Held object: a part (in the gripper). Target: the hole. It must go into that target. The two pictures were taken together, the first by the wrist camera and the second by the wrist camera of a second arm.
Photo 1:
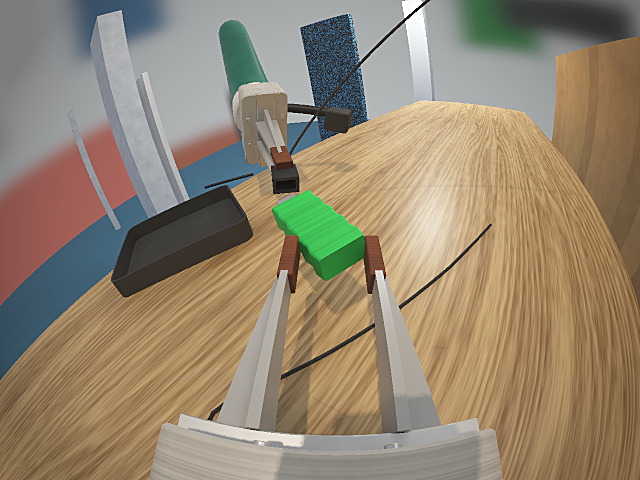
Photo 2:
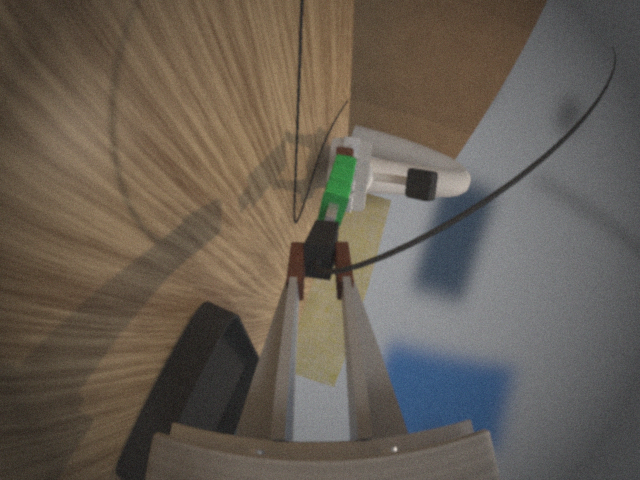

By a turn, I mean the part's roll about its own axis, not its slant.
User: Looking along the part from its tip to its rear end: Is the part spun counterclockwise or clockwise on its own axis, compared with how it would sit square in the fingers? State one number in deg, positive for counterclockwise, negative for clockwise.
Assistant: -11

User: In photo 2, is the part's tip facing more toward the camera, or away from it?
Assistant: Toward

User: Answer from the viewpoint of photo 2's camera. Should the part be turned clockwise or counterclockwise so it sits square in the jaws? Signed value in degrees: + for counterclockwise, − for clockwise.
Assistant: 11
